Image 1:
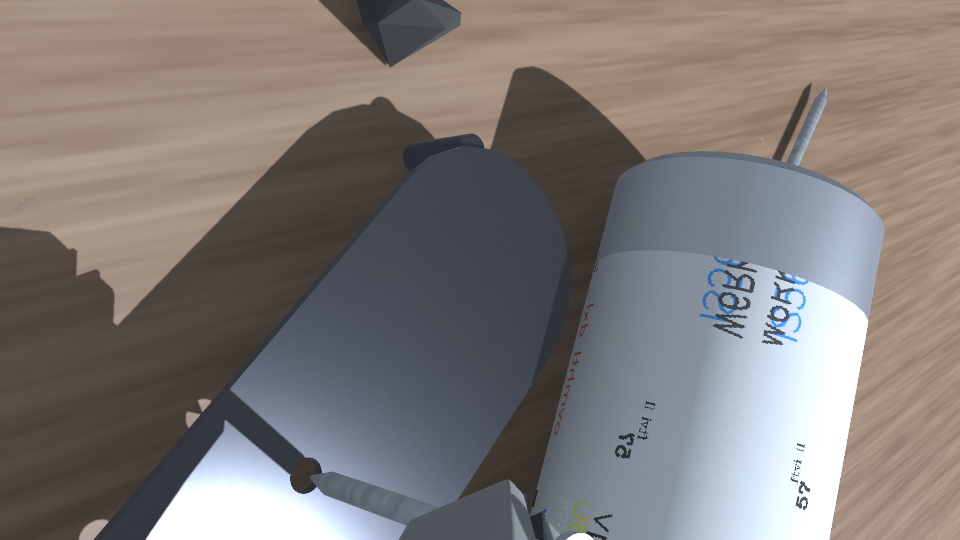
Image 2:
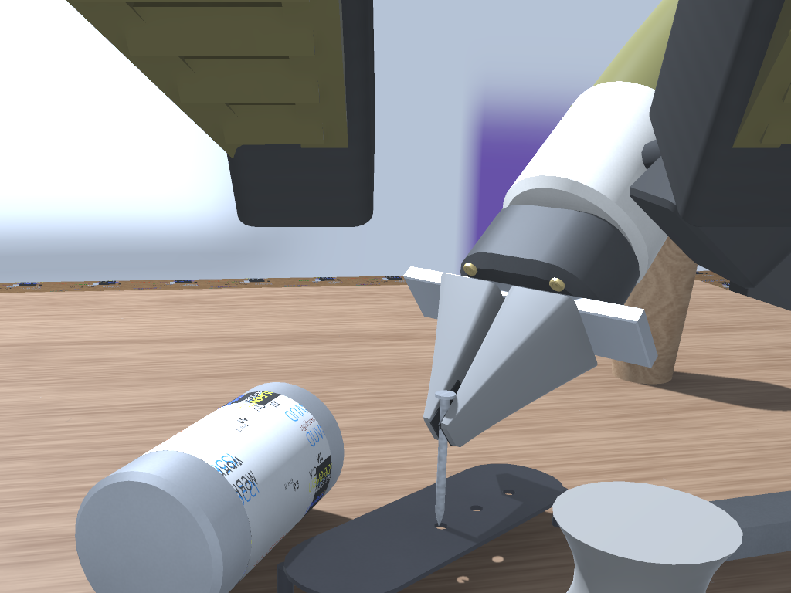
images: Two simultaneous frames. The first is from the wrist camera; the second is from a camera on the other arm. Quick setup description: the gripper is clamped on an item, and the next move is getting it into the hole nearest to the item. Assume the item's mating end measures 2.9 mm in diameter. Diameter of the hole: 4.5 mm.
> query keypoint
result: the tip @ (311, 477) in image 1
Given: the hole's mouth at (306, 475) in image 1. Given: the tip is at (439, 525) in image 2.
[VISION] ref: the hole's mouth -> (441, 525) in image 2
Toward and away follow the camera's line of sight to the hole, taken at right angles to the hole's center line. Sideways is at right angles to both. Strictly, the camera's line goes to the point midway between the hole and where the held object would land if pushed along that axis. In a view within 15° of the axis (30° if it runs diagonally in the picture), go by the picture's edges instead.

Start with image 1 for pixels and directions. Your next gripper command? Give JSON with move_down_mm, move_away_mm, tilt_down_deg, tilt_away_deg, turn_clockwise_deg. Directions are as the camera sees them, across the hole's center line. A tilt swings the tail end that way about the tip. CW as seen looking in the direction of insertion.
{"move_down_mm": 0.0, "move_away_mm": -0.7, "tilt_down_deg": 0, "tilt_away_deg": 0, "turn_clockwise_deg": 0}
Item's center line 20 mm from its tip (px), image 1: (408, 511)
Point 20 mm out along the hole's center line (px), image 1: (402, 509)
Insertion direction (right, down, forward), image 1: [-0.67, -0.01, 0.74]
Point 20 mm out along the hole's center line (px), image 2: (443, 467)
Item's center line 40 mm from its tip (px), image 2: (444, 406)
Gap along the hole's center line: 0.2 mm
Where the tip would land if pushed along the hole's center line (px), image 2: (439, 525)
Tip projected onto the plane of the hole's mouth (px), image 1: (310, 476)
